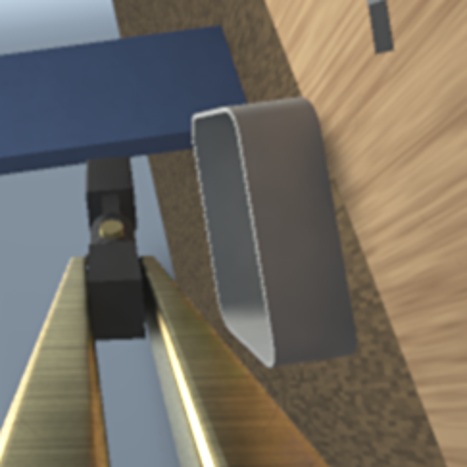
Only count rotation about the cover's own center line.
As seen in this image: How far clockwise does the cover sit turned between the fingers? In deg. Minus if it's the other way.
-6
